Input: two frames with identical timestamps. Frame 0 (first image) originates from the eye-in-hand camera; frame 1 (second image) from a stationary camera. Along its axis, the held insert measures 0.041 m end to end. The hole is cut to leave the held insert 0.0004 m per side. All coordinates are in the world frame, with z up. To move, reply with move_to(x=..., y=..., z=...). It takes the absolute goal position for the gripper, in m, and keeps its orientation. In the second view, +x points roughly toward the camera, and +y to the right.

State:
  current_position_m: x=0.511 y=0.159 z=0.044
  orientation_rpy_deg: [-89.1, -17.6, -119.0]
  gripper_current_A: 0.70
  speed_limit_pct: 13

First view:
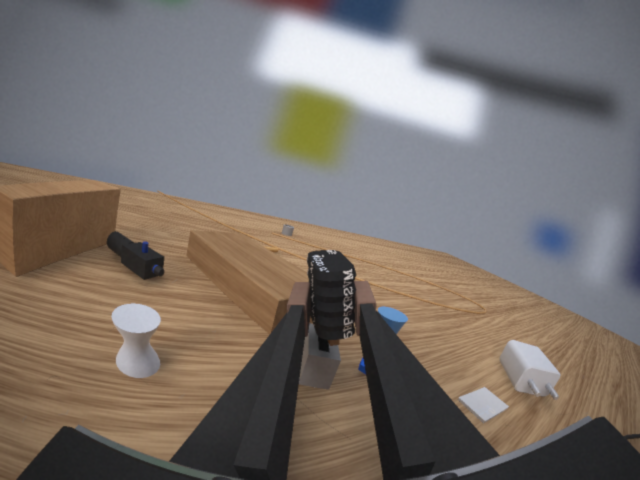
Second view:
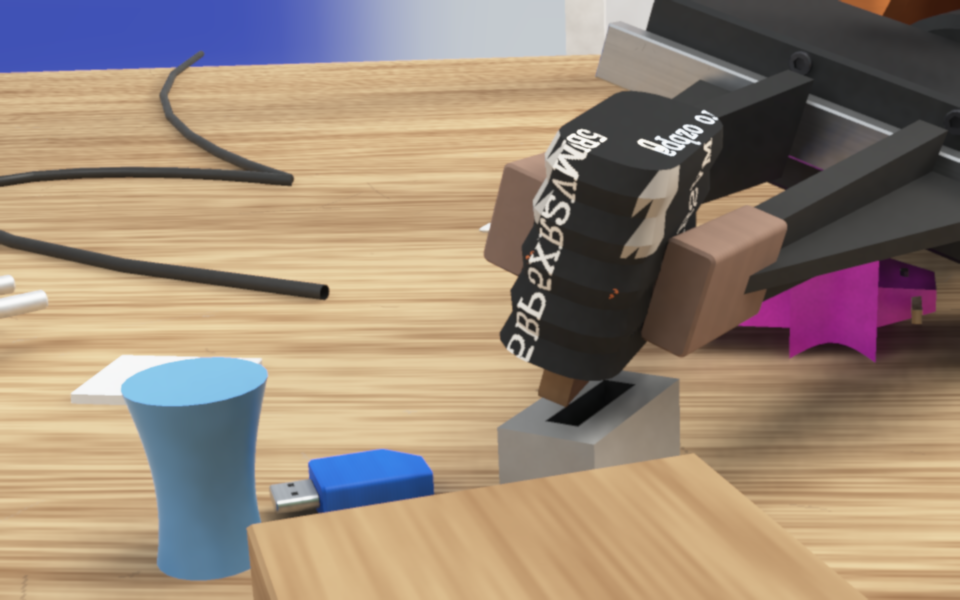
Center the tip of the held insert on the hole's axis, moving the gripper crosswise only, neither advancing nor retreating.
move_to(x=0.512, y=0.162, z=0.044)

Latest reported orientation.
[-89.1, -17.6, -119.0]
